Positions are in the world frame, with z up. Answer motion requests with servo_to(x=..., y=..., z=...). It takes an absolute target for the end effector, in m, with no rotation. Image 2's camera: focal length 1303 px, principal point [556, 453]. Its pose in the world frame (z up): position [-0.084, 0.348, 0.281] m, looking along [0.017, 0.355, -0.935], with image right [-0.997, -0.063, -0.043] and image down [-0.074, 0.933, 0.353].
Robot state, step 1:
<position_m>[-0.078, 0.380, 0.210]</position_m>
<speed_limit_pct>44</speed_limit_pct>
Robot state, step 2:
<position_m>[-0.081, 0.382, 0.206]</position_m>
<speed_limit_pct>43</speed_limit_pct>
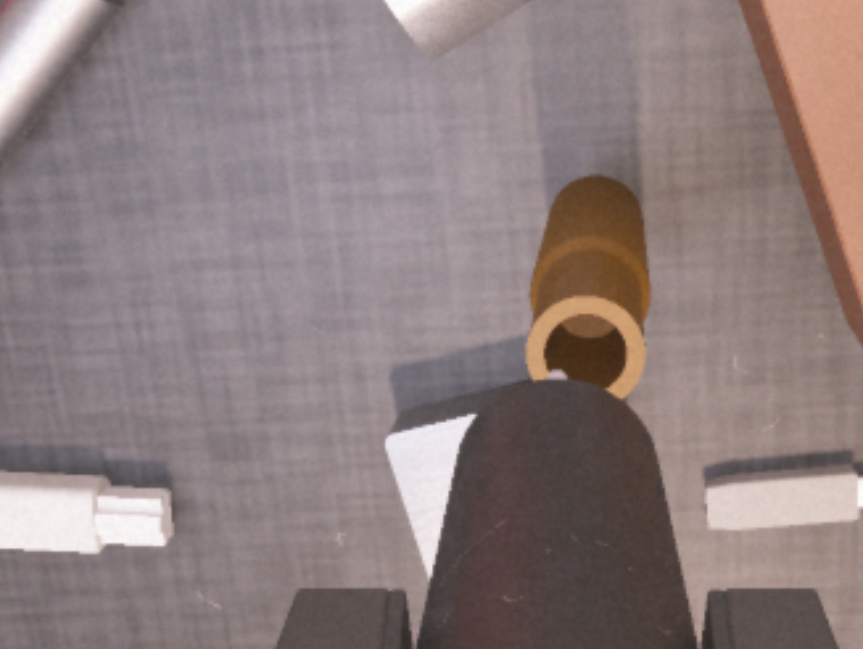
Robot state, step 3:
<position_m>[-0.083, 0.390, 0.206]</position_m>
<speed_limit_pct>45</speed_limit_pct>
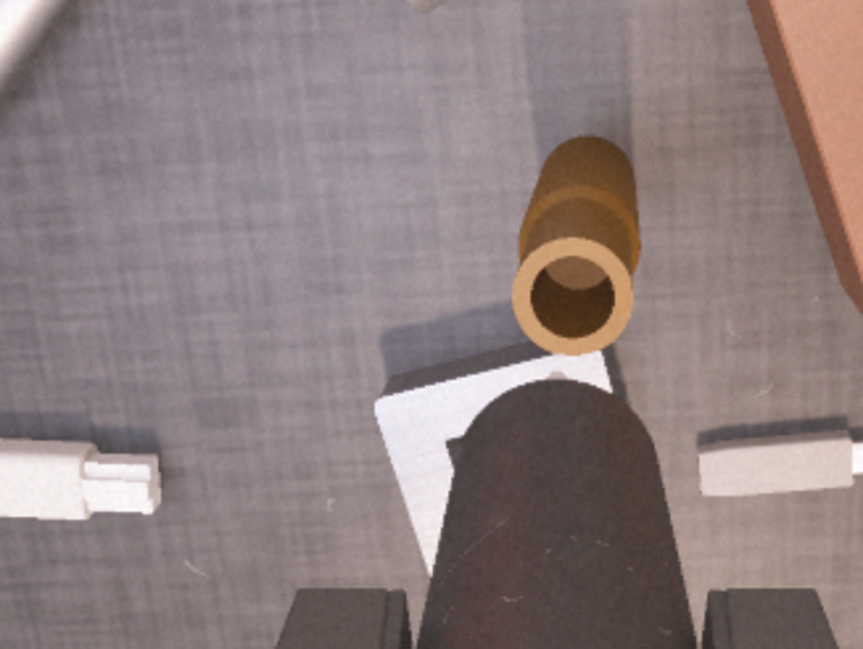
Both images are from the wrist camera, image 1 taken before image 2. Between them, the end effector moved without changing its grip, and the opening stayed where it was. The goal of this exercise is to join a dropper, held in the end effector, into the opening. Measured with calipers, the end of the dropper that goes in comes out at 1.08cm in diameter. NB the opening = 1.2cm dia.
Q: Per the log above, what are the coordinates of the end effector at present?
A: [-0.083, 0.390, 0.206]

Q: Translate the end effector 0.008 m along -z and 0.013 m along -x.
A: servo_to(x=-0.096, y=0.390, z=0.198)

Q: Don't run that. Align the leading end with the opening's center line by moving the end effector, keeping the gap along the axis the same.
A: servo_to(x=-0.084, y=0.390, z=0.206)

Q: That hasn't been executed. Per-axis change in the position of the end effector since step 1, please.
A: [-0.005, 0.010, -0.004]
